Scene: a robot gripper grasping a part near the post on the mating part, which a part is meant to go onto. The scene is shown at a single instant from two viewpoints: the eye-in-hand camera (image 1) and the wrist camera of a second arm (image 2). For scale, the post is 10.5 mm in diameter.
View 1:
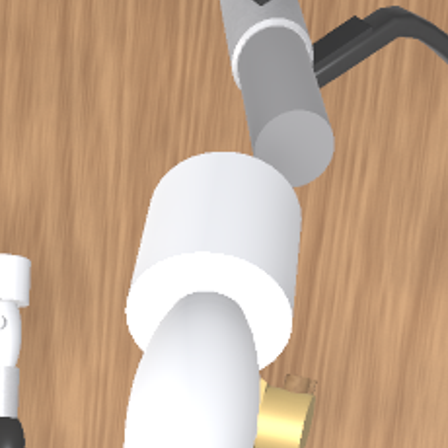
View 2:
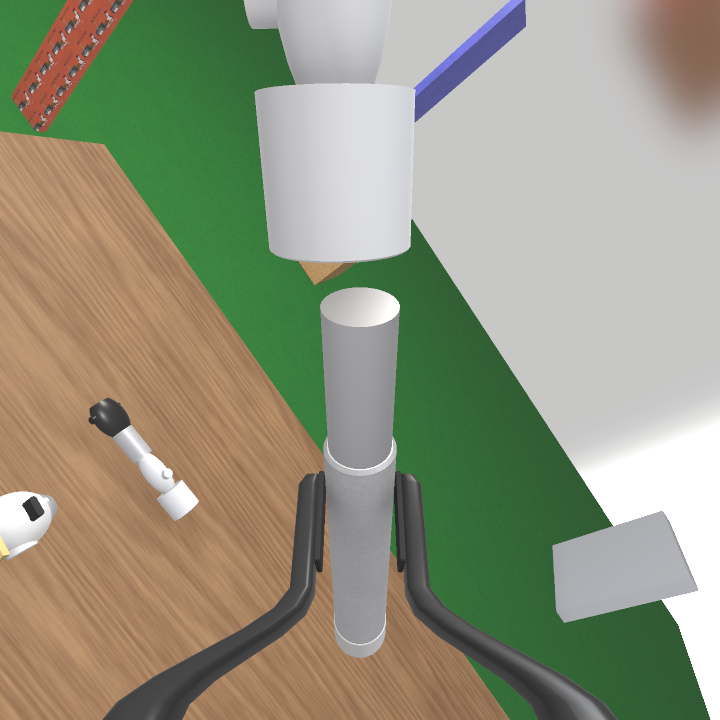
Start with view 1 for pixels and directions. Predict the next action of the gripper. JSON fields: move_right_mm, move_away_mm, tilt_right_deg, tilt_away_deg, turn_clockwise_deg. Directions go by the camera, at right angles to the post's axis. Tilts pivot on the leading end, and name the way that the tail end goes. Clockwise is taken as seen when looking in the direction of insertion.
{"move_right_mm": 10.5, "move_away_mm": -5.3, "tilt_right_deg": 11, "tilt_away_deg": -3, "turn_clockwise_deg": 0}

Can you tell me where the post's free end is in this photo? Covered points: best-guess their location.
[293, 150]

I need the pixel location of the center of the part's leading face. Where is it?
[224, 219]

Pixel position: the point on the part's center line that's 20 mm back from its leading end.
[207, 322]

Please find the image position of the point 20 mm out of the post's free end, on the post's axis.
[314, 235]

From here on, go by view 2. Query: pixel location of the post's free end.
[359, 305]

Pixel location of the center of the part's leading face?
[340, 247]

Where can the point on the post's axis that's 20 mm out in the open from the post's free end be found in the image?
[359, 140]

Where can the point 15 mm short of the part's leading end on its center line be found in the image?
[336, 133]

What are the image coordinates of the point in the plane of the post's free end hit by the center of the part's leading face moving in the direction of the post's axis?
[340, 268]

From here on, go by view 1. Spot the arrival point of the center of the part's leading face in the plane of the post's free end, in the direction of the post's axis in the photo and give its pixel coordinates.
[222, 206]
